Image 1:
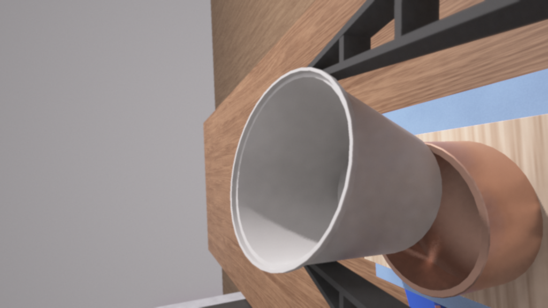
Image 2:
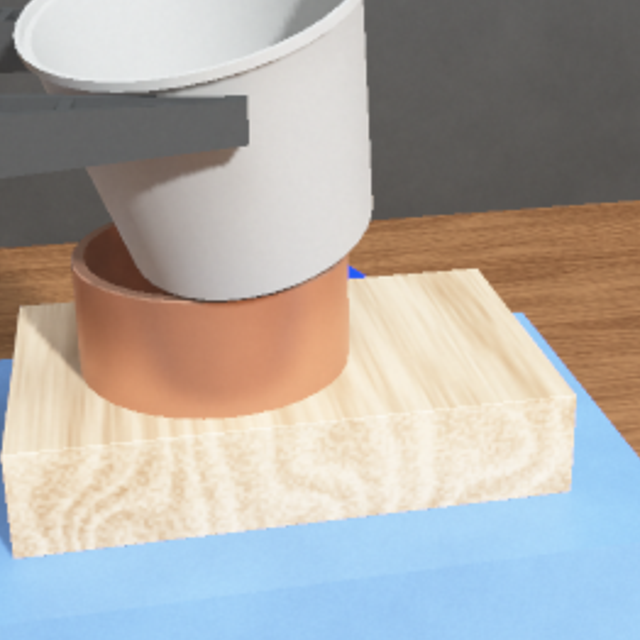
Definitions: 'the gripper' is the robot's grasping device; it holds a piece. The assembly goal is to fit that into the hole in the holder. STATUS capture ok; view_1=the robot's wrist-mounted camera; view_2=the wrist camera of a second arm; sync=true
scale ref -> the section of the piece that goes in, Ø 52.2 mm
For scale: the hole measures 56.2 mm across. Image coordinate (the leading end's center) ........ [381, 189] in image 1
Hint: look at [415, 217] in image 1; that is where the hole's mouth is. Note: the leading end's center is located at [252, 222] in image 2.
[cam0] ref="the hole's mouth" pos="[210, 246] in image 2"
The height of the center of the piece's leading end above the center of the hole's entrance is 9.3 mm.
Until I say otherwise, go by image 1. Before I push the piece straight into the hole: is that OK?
Not yet. Tilt the piece's back end 11° toward the bottom of the picture and 14° away from the viewer, pivoting on its leading end. Shift the piece 12.7 mm toward the bottom of the picture and 6.4 mm toward the viewer. Then push it straight in.
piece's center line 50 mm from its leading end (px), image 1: [286, 167]
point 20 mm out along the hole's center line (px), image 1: [375, 222]
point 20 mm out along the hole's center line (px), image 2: [206, 161]
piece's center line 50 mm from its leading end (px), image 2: [196, 11]
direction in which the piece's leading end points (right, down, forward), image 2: [0.16, 0.80, 0.58]
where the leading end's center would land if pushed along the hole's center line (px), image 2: [253, 262]
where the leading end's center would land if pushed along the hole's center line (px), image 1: [399, 187]
